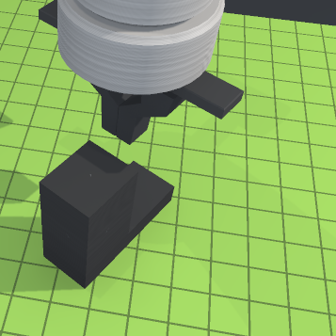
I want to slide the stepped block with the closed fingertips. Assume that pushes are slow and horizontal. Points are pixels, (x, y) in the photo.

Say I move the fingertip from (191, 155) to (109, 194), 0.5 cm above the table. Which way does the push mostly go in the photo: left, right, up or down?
left

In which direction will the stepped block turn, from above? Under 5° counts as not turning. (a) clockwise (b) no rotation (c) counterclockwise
c
